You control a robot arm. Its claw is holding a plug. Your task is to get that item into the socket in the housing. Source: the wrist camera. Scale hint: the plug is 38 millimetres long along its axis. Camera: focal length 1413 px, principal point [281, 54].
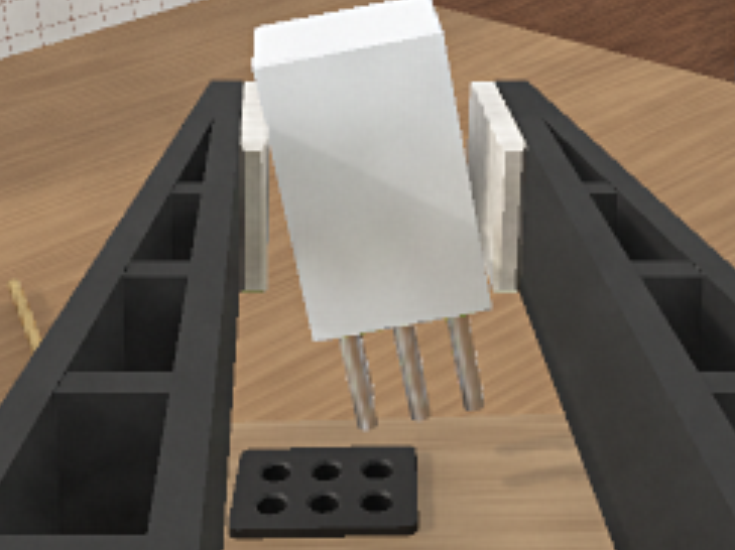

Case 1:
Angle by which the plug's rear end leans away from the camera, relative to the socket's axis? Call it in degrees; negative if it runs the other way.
0.6
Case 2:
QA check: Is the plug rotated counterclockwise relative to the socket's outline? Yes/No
Yes
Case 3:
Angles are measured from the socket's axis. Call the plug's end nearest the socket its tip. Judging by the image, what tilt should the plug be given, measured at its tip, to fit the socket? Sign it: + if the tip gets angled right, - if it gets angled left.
-6.6°
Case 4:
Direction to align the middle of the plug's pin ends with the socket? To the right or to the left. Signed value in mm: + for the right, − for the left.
-9.6
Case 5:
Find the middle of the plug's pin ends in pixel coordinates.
[418, 400]
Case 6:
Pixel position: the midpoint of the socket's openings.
[324, 485]
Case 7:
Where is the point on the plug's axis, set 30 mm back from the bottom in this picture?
[360, 112]
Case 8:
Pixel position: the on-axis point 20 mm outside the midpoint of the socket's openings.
[308, 304]
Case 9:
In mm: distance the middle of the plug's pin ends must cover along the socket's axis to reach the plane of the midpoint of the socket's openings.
8.8 mm
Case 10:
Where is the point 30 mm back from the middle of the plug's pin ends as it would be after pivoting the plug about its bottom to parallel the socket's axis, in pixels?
[399, 109]
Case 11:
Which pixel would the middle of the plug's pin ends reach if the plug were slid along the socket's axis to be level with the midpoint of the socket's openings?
[423, 477]
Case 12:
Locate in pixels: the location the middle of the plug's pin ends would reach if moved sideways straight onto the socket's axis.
[317, 408]
